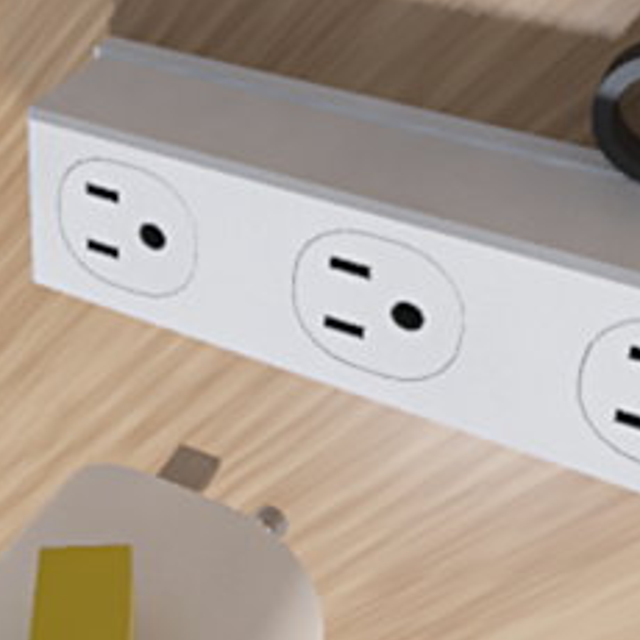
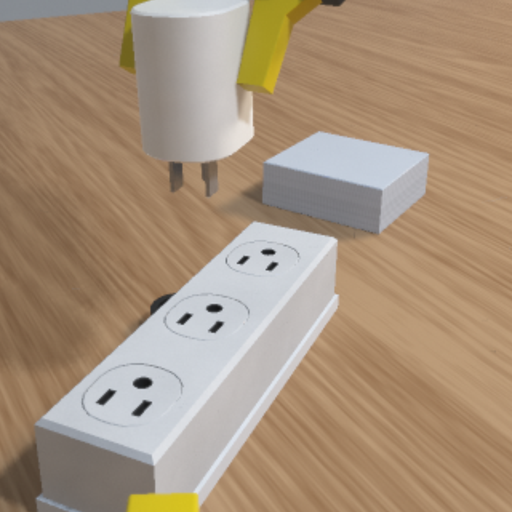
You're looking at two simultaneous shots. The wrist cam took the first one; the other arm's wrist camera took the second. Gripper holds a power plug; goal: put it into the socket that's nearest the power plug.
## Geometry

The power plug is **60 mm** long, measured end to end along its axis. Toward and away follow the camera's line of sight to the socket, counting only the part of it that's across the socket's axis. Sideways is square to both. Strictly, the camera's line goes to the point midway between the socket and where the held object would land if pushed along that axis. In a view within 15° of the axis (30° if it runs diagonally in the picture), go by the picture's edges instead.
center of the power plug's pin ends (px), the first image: (234, 502)
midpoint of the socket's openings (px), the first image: (374, 306)
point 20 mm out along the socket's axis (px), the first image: (335, 373)
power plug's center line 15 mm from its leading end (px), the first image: (183, 579)
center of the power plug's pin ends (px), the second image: (201, 186)
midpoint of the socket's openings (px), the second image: (207, 315)
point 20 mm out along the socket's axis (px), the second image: (206, 266)
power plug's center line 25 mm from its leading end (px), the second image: (197, 113)
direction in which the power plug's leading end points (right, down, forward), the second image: [0.03, 0.91, 0.41]
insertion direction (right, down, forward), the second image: [0.00, 0.91, 0.41]
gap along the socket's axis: 51.7 mm
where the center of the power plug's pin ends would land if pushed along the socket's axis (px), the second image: (203, 320)
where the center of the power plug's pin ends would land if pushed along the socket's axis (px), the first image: (357, 302)
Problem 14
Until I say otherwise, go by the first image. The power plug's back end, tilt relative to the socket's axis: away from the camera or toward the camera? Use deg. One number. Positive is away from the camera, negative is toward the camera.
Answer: -1.8
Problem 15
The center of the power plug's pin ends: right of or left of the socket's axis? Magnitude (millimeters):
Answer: 2.8 mm left
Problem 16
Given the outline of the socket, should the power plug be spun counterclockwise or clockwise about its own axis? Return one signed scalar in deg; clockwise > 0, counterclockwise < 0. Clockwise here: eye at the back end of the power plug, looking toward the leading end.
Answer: 1.8
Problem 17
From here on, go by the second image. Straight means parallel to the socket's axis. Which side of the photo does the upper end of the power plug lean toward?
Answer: The left.
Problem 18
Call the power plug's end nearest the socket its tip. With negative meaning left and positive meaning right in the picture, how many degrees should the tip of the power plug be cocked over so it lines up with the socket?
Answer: -2.0°
